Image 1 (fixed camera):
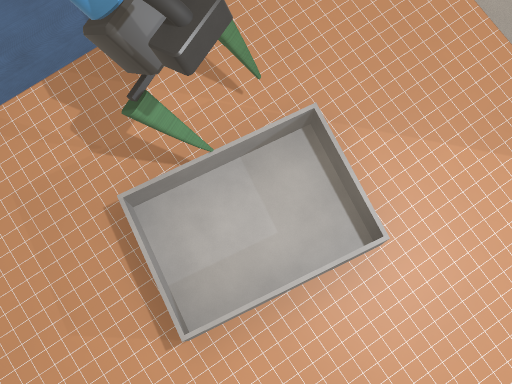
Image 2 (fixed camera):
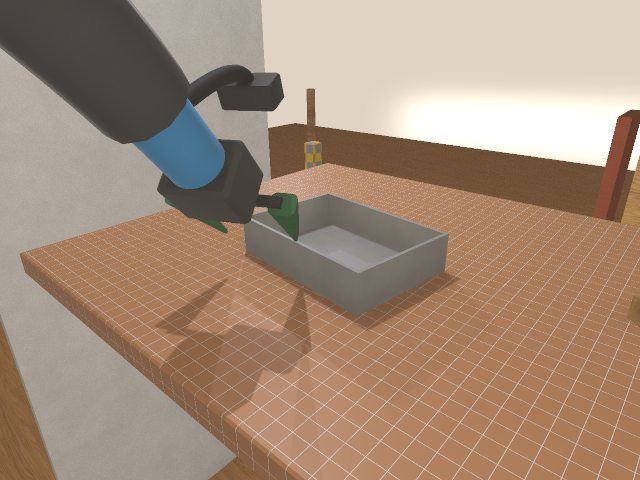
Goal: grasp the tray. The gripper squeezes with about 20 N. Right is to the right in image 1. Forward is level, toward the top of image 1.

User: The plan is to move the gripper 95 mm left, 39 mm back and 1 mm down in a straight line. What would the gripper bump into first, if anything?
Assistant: Nothing
